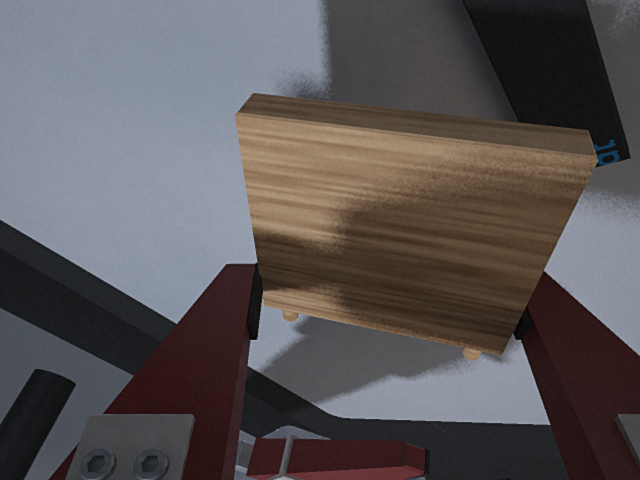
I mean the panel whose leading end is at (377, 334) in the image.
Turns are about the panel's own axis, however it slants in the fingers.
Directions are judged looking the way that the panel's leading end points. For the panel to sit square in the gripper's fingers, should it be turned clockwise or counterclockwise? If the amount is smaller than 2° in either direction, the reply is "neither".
Counterclockwise
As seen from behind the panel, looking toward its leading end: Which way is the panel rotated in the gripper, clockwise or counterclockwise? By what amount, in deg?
Clockwise, 15°
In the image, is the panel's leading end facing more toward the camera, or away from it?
Away
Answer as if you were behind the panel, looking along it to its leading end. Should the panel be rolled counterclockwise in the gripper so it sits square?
Yes
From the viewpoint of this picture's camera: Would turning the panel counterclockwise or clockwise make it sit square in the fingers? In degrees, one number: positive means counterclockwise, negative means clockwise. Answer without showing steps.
15
